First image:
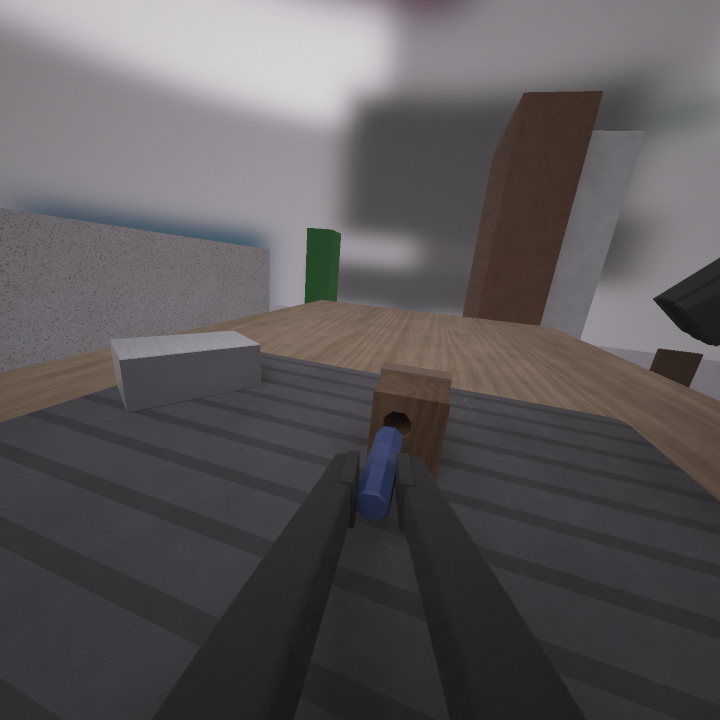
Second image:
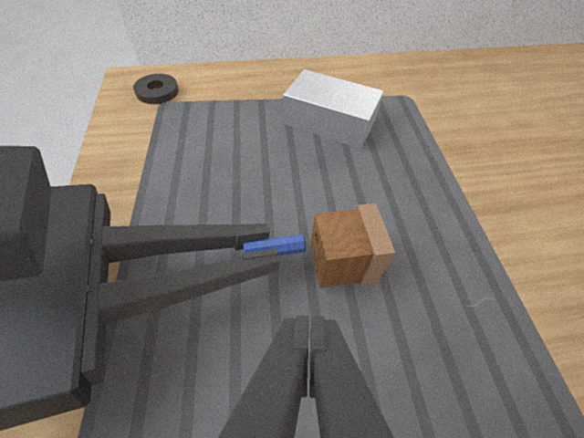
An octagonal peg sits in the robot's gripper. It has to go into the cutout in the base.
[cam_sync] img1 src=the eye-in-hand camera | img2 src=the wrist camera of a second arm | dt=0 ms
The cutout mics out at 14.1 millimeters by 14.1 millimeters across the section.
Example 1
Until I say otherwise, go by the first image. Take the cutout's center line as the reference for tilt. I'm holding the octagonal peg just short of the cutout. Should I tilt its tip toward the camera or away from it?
Away from the camera.
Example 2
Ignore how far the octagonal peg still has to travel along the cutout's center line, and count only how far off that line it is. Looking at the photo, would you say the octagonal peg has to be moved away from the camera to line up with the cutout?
No
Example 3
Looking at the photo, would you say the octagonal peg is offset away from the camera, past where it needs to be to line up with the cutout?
Yes
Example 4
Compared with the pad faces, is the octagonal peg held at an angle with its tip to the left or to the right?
right
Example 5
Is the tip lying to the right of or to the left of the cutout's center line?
left
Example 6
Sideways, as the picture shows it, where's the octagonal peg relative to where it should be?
Too far left
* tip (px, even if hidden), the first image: [390, 437]
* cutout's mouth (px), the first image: [396, 425]
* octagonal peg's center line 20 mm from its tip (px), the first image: [383, 463]
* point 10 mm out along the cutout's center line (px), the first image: [394, 435]
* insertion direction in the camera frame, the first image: [0.23, -0.27, 0.94]
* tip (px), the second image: [304, 243]
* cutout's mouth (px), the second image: [316, 242]
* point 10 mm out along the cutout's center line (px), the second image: [303, 243]
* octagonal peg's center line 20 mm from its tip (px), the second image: [278, 246]
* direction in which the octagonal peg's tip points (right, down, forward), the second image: [0.99, -0.14, 0.07]
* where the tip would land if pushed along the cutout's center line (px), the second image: [315, 241]
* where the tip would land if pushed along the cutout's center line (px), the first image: [392, 429]
